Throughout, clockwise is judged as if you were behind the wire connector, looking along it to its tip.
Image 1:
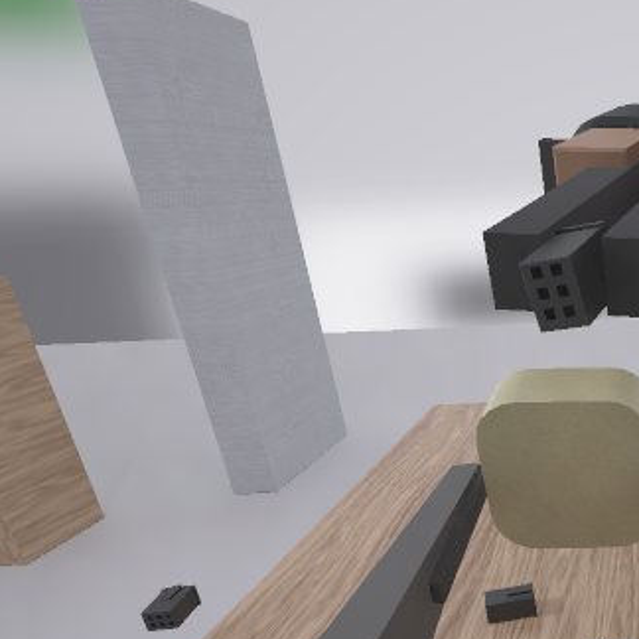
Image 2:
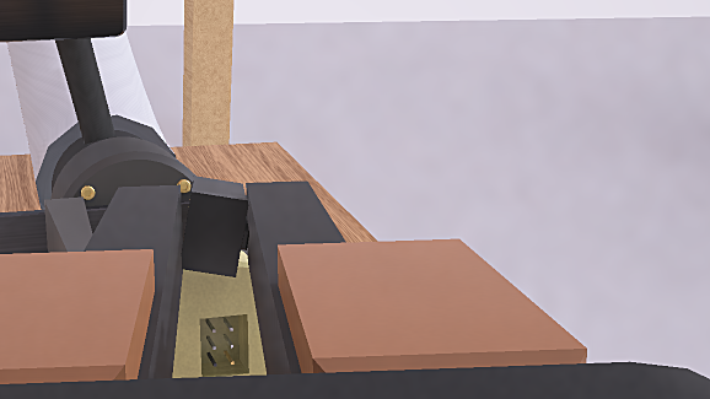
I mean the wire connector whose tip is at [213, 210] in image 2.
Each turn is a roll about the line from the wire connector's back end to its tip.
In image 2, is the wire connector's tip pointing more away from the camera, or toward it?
away
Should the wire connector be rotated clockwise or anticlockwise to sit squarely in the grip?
anticlockwise
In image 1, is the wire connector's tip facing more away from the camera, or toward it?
toward
